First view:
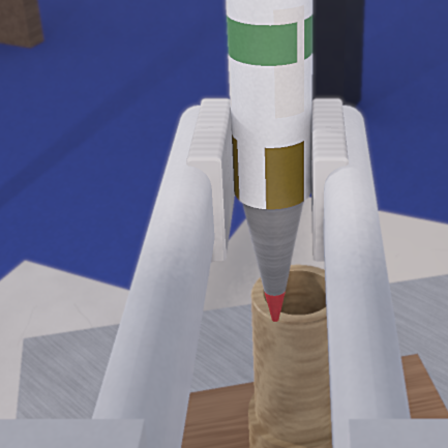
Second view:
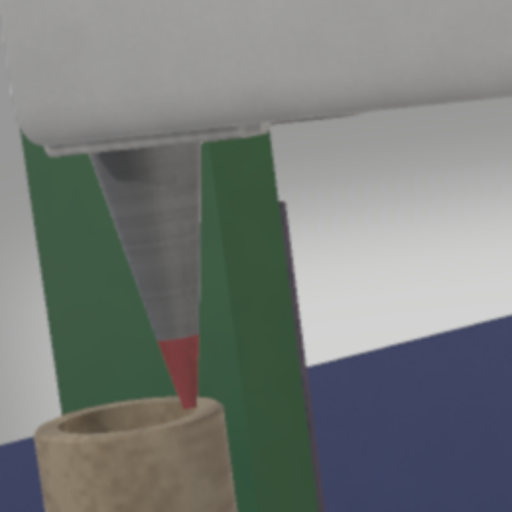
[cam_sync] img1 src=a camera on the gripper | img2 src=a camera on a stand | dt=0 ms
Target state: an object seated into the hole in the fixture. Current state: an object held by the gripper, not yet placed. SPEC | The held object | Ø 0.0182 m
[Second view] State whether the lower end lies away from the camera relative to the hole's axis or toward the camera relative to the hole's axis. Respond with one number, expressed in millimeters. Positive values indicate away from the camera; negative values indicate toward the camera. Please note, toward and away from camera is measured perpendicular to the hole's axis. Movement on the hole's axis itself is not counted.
-13
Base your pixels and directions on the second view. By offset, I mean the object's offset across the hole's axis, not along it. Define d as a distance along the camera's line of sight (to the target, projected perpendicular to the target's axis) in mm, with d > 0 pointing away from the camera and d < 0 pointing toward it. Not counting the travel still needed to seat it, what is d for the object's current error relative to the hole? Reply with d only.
-13
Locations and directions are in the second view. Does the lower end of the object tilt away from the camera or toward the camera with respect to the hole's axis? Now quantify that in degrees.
toward, 1.2°
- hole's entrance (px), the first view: (298, 292)
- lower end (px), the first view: (275, 319)
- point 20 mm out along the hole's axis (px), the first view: (298, 230)
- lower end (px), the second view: (190, 407)
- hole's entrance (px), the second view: (128, 417)
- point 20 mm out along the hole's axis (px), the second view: (107, 271)
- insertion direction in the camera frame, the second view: [0.12, 0.98, 0.13]
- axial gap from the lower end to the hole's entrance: 2 mm
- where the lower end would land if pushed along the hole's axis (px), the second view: (192, 426)
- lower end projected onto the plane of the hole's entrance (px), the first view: (275, 327)
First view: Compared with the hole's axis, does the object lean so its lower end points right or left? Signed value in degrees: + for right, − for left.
0.1
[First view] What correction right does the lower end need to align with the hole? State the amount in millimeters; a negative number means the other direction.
6
